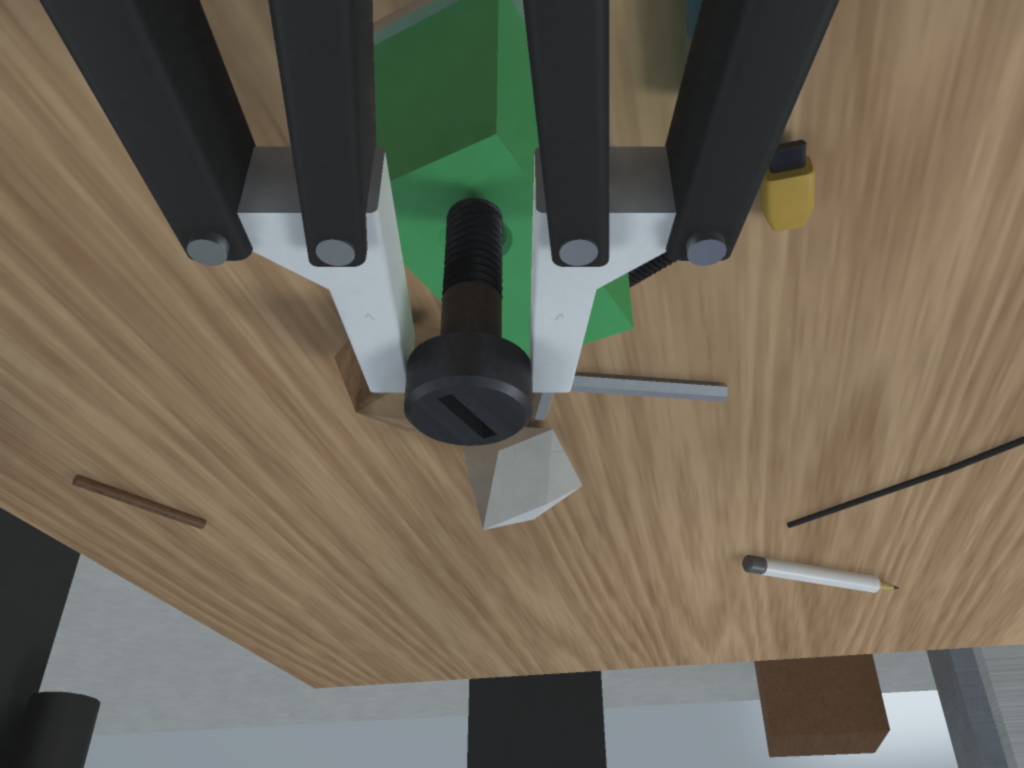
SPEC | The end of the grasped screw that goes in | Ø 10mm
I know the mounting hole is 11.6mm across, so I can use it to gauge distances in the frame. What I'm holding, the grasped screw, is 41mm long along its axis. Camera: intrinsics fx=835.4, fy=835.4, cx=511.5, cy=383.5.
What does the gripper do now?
Shift the grasped screw 8.7 mm away from the camera. Then push it straight in.
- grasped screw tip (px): (474, 217)
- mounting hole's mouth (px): (475, 239)
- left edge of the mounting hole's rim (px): (444, 237)
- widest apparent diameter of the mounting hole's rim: 62 px
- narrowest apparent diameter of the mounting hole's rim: 43 px
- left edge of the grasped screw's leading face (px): (447, 215)
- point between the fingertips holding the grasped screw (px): (471, 361)
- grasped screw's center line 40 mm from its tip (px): (468, 413)
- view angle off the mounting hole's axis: 47 degrees
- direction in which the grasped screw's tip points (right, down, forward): [0.00, -0.83, 0.55]
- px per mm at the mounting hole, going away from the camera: 3.8
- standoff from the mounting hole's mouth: 3.0 mm
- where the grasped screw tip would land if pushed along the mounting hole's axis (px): (475, 204)
